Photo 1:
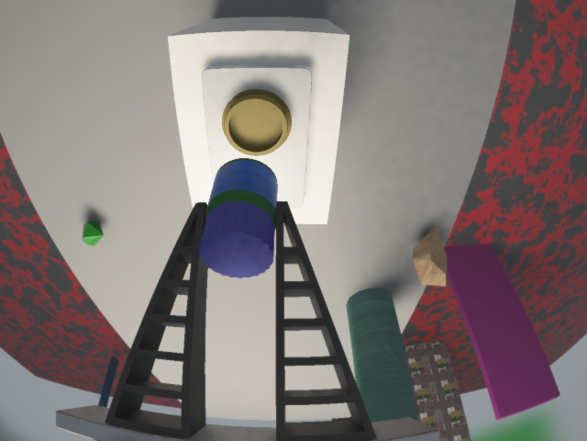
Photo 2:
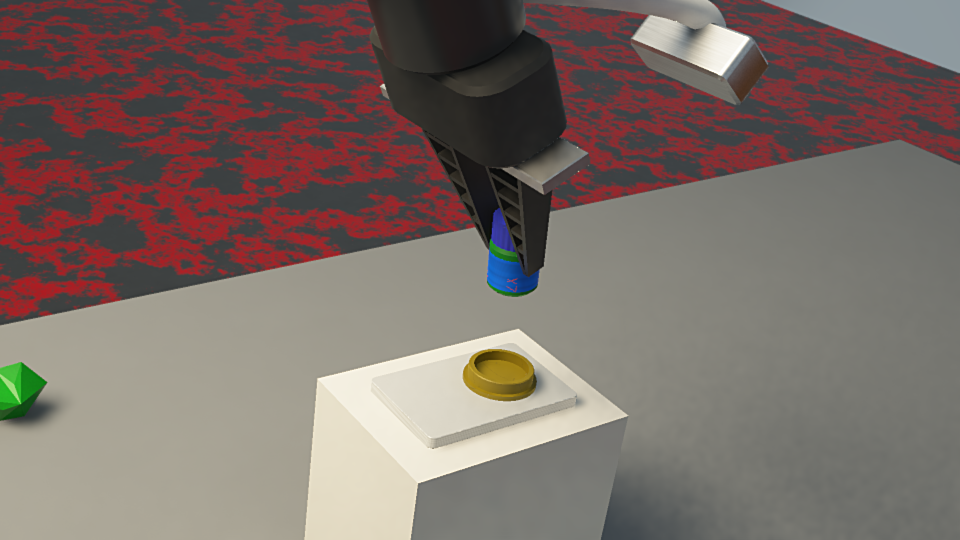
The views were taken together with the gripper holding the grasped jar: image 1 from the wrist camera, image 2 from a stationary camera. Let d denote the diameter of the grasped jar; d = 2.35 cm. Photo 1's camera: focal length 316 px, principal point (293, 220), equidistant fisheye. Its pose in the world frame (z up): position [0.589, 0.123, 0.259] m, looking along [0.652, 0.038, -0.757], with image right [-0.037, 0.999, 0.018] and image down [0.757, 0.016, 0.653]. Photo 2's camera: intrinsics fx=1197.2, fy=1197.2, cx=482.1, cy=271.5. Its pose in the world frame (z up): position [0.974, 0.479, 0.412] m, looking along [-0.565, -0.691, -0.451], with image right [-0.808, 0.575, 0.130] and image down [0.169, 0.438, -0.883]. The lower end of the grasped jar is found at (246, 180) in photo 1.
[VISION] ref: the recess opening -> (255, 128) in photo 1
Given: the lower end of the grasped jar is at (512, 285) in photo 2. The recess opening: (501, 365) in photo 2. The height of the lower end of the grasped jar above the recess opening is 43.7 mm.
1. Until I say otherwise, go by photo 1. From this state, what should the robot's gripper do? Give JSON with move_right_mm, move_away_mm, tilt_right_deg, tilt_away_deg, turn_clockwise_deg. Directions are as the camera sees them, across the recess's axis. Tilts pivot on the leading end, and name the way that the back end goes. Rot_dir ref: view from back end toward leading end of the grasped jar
{"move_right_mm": -0.6, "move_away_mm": -1.7, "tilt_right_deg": -1, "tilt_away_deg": -4, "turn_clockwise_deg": 0}
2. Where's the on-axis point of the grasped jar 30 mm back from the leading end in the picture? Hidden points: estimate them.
(237, 241)
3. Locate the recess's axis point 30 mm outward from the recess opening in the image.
(249, 158)
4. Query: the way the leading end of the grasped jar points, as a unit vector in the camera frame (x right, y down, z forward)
[-0.02, -0.71, 0.70]
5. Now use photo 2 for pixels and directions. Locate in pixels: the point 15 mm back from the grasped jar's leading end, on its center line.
(514, 257)
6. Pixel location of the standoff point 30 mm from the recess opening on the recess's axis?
(510, 310)
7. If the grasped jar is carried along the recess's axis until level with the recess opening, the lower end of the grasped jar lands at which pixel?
(498, 366)
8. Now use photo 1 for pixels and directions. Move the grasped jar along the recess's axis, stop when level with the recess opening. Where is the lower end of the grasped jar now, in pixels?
(255, 131)
